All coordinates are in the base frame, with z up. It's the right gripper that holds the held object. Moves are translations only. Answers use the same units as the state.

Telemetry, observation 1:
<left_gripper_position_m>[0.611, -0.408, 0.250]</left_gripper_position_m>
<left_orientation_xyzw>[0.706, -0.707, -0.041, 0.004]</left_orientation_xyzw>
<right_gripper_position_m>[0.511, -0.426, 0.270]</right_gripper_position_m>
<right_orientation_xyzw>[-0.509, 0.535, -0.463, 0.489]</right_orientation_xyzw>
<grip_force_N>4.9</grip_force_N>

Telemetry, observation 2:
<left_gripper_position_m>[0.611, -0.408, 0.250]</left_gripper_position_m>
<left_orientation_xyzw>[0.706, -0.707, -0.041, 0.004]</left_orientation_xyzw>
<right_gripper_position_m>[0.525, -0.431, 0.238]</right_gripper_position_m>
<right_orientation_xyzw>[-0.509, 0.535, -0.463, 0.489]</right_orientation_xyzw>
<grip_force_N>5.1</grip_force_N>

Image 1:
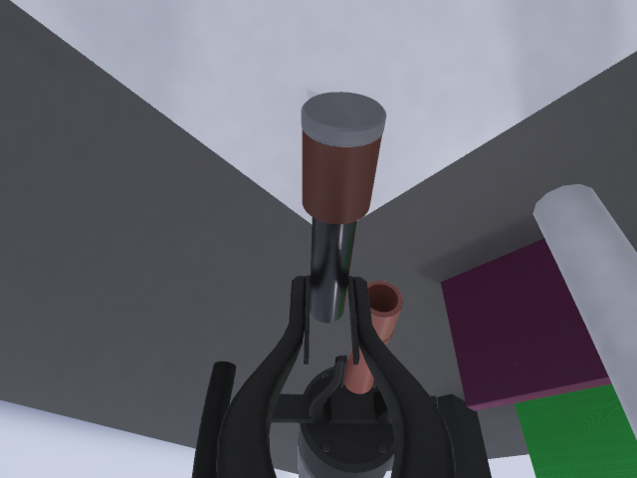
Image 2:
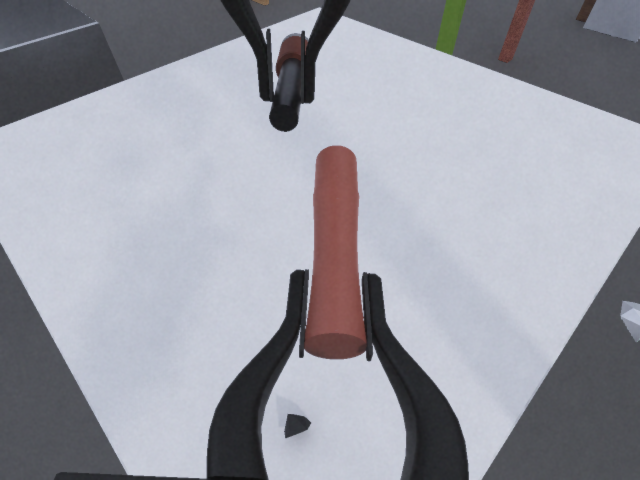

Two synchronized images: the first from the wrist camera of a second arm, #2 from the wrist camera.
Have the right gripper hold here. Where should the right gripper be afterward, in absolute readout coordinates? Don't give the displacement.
[0.525, -0.431, 0.238]
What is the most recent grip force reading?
5.1 N
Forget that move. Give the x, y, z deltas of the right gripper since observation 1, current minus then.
[0.014, -0.005, -0.032]
